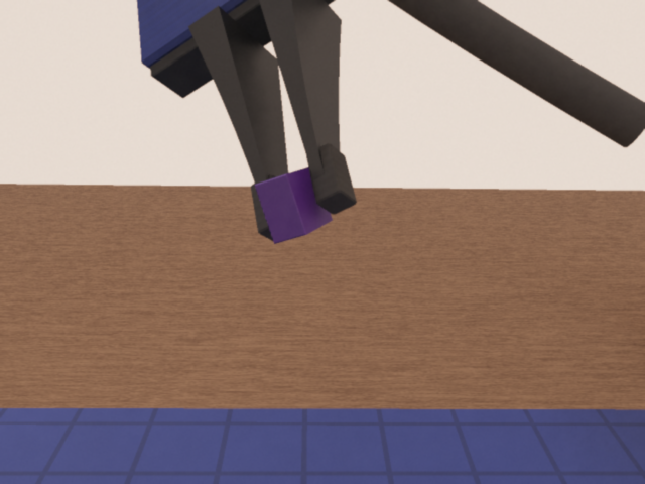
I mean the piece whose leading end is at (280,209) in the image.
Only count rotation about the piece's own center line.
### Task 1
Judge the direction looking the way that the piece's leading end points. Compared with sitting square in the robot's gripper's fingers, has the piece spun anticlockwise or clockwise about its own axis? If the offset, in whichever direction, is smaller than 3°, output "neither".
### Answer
anticlockwise

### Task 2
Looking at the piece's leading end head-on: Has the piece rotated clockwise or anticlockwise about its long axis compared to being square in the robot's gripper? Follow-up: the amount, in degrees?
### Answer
clockwise, 9°

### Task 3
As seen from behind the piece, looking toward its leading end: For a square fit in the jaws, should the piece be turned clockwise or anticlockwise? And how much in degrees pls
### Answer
clockwise, 9°

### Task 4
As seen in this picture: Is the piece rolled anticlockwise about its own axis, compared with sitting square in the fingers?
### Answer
no
